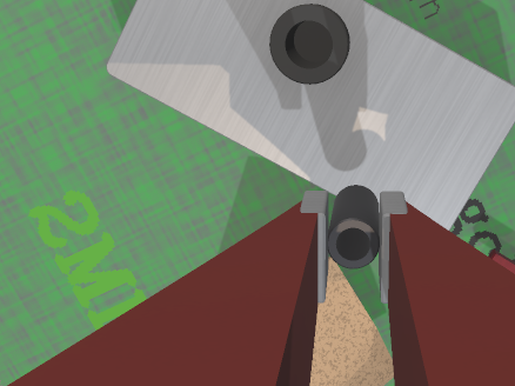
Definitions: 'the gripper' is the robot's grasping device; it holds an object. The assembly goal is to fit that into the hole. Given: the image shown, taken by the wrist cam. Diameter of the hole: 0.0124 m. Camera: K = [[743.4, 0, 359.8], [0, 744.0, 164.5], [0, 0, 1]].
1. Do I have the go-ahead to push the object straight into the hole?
Not yet. Move the object 12.2 mm left and 42.2 mm up in the image. Then guide it straight in.
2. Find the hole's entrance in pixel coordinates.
(308, 44)
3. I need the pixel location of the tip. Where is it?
(356, 206)
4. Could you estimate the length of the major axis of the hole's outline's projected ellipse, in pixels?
48
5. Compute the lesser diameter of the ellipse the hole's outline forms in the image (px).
47
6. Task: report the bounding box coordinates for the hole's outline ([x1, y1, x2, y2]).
[285, 20, 332, 68]
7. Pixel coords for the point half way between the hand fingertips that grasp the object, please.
(353, 231)
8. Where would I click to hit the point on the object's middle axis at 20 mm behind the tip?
(354, 229)
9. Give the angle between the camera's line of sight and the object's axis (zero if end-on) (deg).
16
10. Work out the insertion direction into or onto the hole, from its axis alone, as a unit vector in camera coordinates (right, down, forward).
[0.02, -0.21, 0.98]
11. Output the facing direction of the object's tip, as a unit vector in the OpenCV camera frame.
[0.02, -0.21, 0.98]
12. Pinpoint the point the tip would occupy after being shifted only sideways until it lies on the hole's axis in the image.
(307, 45)
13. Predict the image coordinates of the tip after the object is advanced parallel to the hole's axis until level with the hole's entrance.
(356, 202)
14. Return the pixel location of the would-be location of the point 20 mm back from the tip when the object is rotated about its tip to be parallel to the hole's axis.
(354, 229)
